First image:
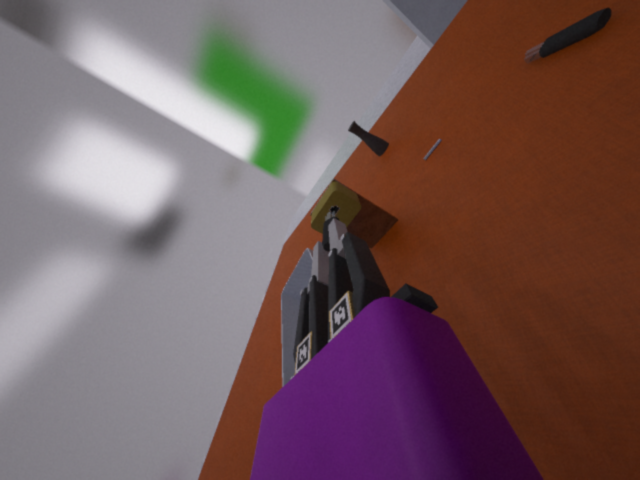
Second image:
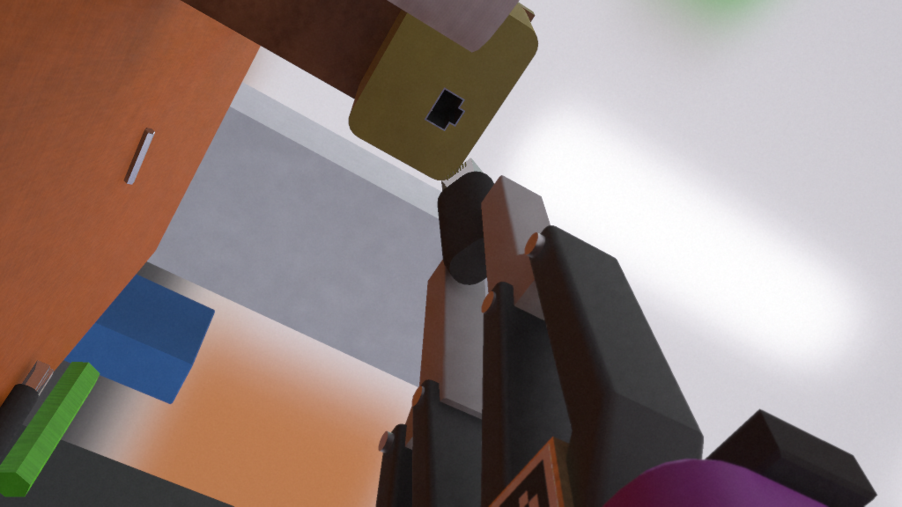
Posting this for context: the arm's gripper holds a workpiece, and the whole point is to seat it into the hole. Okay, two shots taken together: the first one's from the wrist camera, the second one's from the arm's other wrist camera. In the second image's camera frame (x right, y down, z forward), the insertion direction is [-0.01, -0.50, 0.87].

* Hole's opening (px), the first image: (334, 210)
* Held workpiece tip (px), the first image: (331, 215)
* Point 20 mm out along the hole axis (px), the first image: (335, 218)
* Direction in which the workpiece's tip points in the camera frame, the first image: [0.05, -0.58, 0.81]
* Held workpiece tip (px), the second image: (462, 176)
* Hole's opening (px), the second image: (444, 109)
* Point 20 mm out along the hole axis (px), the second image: (444, 130)
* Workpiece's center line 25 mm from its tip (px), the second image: (468, 210)
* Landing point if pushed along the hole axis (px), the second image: (460, 136)
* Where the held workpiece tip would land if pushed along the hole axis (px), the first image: (330, 203)

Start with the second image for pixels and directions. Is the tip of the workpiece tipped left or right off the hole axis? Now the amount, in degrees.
Left, 3 degrees

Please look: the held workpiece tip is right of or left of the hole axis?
Right

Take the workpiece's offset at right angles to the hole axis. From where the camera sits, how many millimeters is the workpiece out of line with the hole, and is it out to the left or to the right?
5.0 mm, to the right

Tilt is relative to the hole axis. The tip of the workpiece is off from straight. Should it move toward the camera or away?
toward

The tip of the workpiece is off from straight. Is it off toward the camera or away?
away

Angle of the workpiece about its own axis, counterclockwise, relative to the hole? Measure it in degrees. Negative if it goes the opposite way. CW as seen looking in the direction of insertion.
-21

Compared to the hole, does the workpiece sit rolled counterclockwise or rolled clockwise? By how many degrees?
Clockwise, 21 degrees

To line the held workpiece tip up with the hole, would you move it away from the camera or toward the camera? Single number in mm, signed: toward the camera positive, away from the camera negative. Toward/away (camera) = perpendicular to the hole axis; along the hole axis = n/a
+10.0

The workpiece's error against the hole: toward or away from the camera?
Away

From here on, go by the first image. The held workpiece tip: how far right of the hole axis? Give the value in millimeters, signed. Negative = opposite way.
-4.1

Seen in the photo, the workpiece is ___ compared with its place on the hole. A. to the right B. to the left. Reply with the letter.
B
